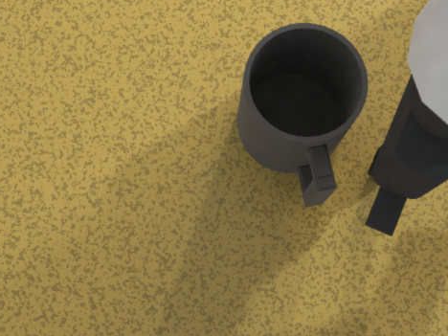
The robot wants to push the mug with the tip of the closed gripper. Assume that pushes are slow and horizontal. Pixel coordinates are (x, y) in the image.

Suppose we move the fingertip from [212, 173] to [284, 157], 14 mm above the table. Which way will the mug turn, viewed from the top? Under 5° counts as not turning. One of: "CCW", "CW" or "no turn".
CCW

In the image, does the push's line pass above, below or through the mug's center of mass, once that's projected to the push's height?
Below it

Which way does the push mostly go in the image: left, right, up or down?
right
